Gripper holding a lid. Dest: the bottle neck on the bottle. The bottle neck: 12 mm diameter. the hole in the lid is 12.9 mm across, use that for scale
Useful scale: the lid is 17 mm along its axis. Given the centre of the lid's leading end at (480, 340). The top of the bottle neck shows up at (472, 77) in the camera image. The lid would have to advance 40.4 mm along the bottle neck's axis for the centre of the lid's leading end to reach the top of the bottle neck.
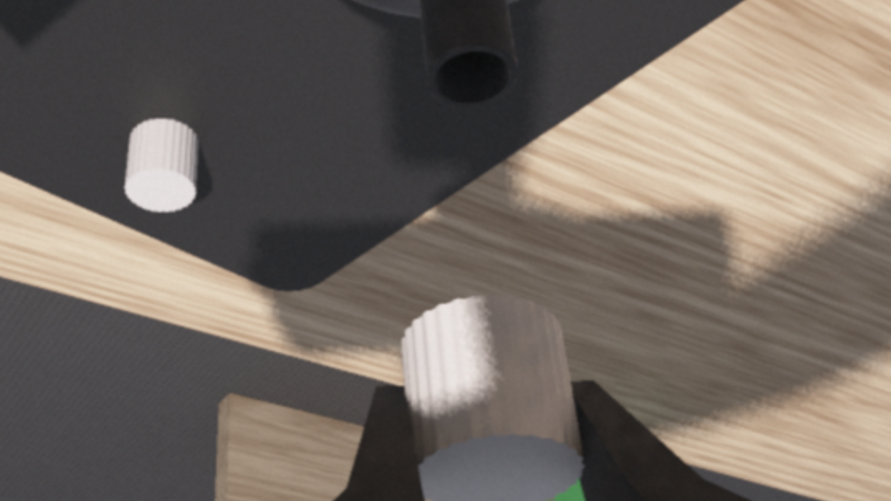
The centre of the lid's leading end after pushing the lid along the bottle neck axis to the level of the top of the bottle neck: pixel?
(451, 76)
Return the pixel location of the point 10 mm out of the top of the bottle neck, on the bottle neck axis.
(479, 135)
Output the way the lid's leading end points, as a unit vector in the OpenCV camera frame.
[-0.03, -0.80, 0.60]
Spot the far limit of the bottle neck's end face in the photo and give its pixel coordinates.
(475, 108)
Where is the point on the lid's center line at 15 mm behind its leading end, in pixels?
(496, 462)
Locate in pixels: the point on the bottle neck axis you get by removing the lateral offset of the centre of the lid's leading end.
(504, 341)
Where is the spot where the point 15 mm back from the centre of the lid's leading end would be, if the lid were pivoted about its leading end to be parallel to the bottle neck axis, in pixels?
(494, 464)
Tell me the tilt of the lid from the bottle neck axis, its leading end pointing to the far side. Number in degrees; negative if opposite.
2
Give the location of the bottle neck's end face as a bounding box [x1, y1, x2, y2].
[426, 45, 517, 108]
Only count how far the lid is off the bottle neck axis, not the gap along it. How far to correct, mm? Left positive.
-2.6 mm
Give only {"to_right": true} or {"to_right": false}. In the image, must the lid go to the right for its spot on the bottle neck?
{"to_right": true}
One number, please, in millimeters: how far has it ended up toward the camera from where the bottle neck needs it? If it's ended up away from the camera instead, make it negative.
+0.9 mm
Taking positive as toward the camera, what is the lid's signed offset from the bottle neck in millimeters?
+0.9 mm
